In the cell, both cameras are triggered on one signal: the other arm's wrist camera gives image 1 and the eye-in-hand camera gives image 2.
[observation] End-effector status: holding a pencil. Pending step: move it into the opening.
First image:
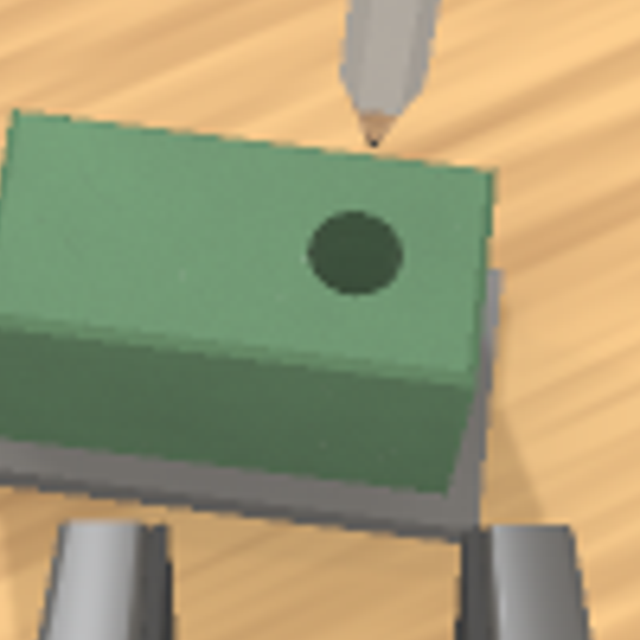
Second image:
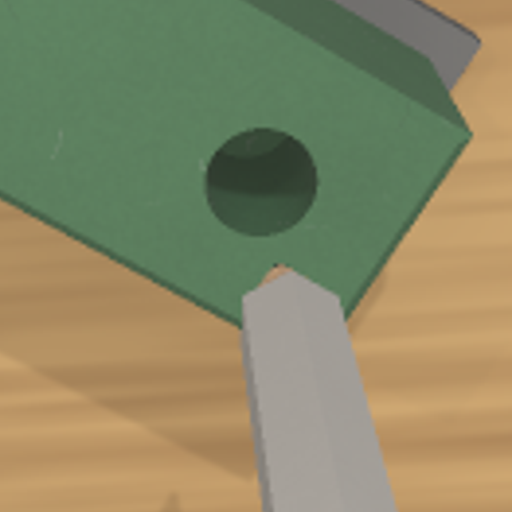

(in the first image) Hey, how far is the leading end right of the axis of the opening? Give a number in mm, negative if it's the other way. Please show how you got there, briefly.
Leading end at (372, 145), opening at (355, 253)
Gap along the axis ≈ 25.4 mm
Pushed straight in, it lands at (355, 253)
Its miss has a component of 0.2 px right
Scale that way ≈ 8.11 px/mm
Offset = 0.2 / 8.11 = 0.0 mm
So: 0.0
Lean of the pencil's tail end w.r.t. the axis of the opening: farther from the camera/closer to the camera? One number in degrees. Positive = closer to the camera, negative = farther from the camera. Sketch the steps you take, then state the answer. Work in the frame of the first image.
Leading end at (372, 145)
20 mm back along its center line: (387, 46)
If it were straight, that would be at (387, 46)
The difference has a component of 0.0 px farther from the camera
At about 8.02 px/mm, that's 0.0 / 8.02 = 0.0 mm
Its tail end leans asin(0.0 / 20) = 0° that way
So: 0
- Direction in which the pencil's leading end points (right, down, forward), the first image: [-0.04, 0.36, 0.93]
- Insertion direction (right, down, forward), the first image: [-0.04, 0.36, 0.93]
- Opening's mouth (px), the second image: (261, 183)
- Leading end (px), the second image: (278, 267)
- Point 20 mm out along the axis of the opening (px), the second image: (274, 248)
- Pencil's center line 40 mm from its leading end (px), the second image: (317, 460)
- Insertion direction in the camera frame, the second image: [0.01, -0.45, 0.89]
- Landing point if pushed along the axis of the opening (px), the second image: (261, 183)
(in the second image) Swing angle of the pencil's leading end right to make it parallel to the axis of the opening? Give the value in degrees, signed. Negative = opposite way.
0
